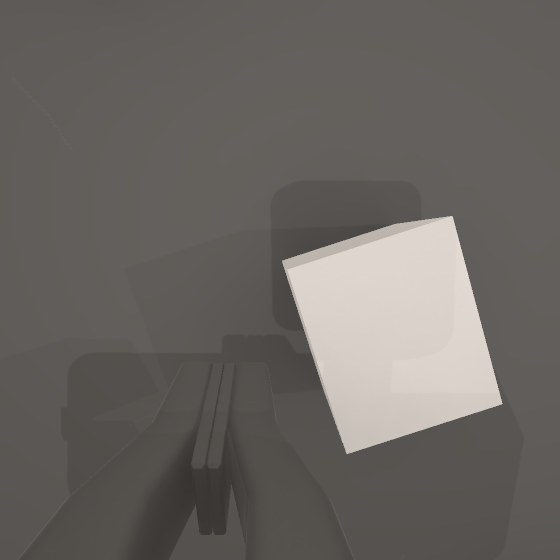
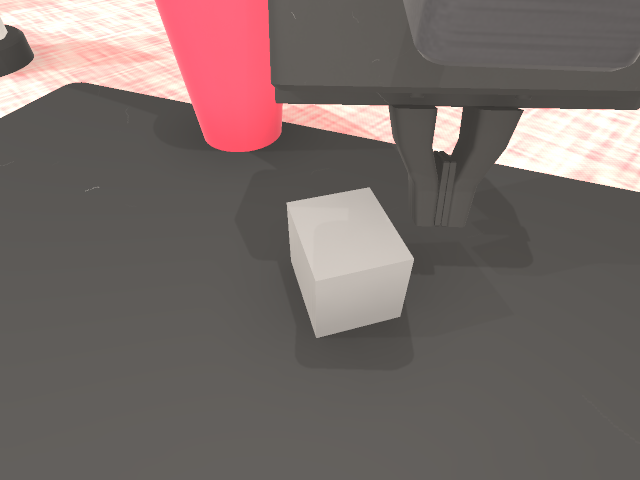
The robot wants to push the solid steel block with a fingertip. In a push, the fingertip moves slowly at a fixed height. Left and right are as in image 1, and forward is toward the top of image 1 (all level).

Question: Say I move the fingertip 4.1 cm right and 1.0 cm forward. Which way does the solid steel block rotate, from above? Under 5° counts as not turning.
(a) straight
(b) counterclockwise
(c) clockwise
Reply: b
